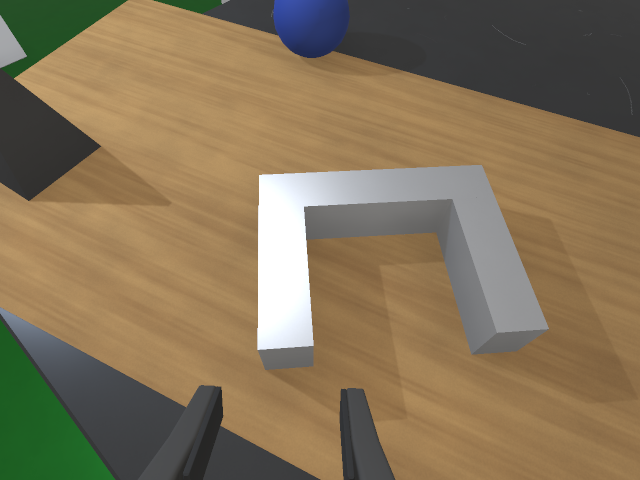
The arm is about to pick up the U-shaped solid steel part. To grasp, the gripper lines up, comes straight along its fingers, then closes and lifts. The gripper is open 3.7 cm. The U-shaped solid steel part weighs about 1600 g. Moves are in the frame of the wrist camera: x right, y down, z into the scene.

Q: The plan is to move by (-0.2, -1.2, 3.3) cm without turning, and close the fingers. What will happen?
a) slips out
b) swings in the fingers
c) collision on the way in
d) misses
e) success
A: d

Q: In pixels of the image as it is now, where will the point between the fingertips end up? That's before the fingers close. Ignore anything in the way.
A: (284, 337)

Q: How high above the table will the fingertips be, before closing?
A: 3.9 cm

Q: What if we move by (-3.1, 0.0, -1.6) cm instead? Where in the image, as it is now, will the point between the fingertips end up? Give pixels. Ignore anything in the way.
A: (163, 425)

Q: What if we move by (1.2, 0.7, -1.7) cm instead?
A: (321, 455)
